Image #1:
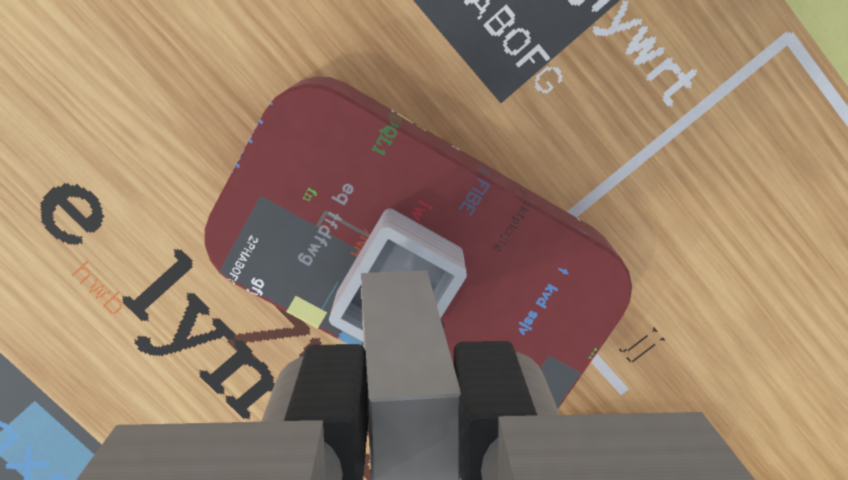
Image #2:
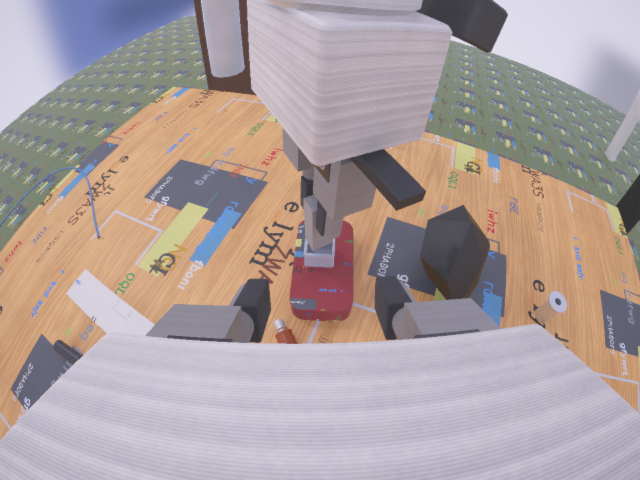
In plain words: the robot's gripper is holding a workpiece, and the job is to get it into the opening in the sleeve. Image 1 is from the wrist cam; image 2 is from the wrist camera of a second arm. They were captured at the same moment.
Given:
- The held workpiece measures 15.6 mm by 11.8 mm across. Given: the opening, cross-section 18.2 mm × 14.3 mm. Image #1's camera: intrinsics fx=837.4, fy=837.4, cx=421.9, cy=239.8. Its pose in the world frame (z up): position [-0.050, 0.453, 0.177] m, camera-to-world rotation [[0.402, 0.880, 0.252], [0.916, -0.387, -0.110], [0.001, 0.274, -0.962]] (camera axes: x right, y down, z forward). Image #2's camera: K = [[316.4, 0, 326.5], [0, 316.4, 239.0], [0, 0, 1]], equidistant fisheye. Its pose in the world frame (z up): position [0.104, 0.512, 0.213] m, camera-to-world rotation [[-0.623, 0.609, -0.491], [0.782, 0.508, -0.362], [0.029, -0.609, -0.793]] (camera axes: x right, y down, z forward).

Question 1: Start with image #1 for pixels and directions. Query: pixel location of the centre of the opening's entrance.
[397, 297]

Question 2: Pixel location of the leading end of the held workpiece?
[394, 311]

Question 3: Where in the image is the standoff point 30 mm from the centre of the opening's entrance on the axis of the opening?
[391, 364]

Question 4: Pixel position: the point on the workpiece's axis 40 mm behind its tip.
[412, 428]

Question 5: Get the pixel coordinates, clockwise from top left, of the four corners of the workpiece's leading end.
[360, 272], [426, 269], [427, 348], [363, 352]

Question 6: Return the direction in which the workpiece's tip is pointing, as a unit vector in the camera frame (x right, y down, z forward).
[-0.09, -0.32, 0.94]

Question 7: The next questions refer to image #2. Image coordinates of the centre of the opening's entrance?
[319, 245]

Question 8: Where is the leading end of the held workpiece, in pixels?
[318, 240]

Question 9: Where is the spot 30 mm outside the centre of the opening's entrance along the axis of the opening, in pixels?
[320, 218]

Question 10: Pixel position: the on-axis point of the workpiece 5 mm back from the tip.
[319, 236]

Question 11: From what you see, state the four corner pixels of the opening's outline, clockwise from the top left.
[308, 237], [332, 238], [331, 254], [306, 252]

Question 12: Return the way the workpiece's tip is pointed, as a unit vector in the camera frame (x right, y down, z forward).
[-0.03, 0.52, 0.85]

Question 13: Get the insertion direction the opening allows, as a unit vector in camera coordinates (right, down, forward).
[-0.03, 0.61, 0.79]

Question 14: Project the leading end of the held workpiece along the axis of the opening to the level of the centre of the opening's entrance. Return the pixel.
[318, 245]

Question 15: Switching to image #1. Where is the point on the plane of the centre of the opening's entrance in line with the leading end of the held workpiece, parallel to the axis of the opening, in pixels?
[395, 300]

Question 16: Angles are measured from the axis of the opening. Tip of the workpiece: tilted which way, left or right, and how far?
5° to the left

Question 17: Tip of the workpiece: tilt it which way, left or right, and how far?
5° to the right

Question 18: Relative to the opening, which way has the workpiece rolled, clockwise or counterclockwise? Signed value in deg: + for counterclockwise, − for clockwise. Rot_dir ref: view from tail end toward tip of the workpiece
+31

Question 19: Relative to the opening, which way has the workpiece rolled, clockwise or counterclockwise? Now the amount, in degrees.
Counterclockwise, 31°

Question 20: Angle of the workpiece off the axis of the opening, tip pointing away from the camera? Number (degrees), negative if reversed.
-2

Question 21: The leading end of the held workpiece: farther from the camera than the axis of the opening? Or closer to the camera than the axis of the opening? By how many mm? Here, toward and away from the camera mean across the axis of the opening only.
Farther, 0.5 mm

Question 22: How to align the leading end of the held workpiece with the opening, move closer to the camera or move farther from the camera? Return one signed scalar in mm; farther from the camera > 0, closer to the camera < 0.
-0.5
